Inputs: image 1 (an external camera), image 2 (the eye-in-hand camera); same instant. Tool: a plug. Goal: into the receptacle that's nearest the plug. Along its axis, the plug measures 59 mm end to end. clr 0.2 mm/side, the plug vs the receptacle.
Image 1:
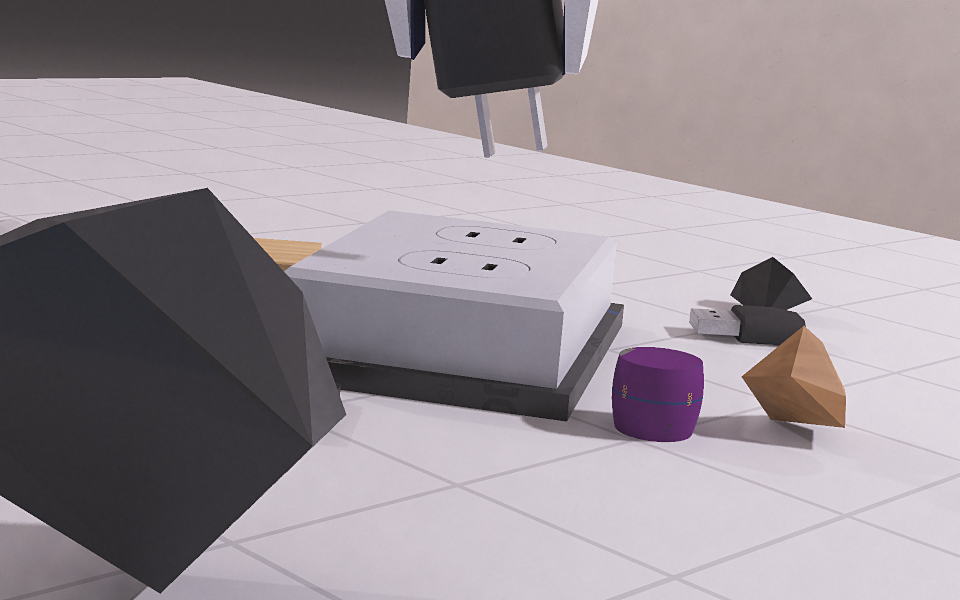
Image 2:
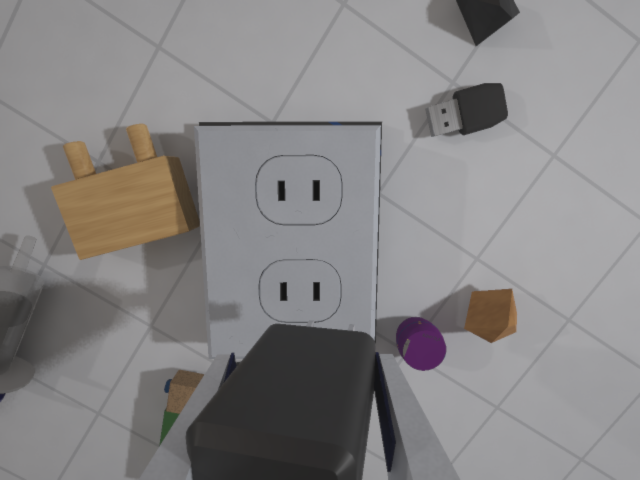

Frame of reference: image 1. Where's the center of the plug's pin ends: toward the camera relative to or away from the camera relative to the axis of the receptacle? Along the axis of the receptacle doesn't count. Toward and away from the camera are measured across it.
toward

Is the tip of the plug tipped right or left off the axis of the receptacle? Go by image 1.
right

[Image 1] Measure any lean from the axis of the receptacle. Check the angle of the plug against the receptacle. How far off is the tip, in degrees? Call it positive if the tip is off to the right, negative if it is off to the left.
+13°

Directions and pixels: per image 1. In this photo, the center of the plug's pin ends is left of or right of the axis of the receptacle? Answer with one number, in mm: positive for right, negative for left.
10

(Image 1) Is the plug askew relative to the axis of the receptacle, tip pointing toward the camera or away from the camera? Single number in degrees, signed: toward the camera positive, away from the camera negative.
0

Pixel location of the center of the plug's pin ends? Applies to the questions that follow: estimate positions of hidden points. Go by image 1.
(516, 152)

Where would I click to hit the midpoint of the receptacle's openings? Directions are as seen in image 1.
(464, 263)

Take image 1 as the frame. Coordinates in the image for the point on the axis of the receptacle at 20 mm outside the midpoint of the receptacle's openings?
(470, 182)

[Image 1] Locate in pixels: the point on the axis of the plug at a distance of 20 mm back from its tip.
(503, 68)

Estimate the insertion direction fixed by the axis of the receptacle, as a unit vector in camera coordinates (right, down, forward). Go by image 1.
[-0.08, 0.97, 0.22]

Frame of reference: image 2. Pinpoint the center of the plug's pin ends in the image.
(331, 331)

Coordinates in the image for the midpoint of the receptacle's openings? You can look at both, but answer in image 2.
(300, 291)

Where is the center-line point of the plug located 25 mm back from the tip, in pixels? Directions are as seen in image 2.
(312, 376)

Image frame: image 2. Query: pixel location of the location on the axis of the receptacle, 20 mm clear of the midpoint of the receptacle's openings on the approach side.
(297, 310)

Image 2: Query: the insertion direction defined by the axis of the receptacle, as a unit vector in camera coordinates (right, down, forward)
[0.00, -0.19, 0.98]

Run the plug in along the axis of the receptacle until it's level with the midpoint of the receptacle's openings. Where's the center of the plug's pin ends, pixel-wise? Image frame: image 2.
(328, 299)

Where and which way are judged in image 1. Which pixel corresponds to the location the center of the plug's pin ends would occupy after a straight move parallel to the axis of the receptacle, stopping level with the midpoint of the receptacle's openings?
(505, 271)

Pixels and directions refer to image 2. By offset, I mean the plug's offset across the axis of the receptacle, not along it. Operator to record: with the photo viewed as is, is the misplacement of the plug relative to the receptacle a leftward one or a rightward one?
Rightward
